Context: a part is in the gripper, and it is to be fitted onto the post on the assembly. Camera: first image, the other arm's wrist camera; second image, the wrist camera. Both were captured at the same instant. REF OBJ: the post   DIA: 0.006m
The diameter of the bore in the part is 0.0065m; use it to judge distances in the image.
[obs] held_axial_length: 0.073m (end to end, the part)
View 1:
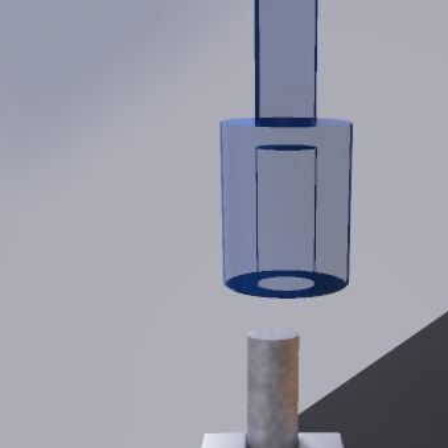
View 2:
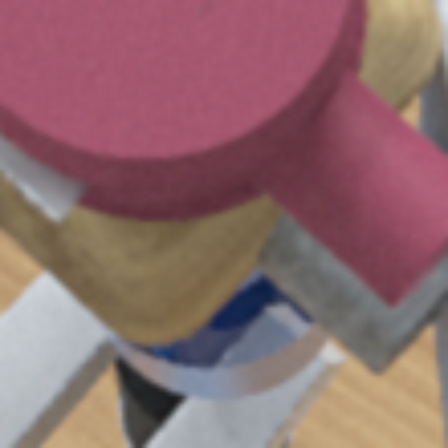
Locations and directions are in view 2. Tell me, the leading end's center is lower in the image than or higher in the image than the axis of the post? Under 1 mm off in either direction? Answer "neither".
lower
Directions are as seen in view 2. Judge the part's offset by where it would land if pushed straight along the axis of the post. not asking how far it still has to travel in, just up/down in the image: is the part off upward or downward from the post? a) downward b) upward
a
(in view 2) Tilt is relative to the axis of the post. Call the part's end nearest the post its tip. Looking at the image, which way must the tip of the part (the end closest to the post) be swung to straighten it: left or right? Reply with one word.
left
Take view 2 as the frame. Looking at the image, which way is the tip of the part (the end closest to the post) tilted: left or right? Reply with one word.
right
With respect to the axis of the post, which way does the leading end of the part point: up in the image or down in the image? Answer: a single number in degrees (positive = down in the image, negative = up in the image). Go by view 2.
-2
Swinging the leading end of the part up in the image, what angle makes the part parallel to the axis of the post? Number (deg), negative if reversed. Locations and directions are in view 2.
-2
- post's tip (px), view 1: [273, 333]
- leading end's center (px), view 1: [286, 283]
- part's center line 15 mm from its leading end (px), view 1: [286, 144]
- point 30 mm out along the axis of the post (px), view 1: [274, 56]
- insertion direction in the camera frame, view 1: [-0.01, 0.96, 0.29]
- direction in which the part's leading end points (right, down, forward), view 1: [0.00, 0.94, 0.35]
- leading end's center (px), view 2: [220, 271]
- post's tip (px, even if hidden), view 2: [221, 249]
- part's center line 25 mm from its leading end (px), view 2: [203, 199]
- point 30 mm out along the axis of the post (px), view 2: [229, 136]
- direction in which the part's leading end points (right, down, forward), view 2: [0.04, 0.28, 0.96]
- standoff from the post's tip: 6.2 mm
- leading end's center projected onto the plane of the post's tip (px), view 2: [218, 289]
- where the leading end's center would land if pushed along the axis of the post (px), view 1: [285, 337]
